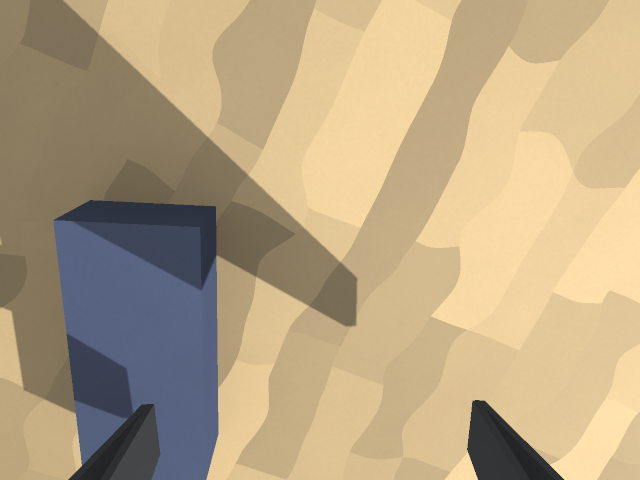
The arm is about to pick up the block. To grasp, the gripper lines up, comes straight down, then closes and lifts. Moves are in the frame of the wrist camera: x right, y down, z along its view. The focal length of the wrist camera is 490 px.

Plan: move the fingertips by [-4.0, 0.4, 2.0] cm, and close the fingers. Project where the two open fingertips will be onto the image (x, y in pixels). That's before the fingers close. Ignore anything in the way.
[25, 415] and [290, 412]

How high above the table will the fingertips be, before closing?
0.5 cm

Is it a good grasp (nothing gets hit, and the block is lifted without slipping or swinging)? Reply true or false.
true

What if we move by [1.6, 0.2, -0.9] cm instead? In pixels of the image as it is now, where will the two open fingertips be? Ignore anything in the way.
[225, 458] and [566, 453]
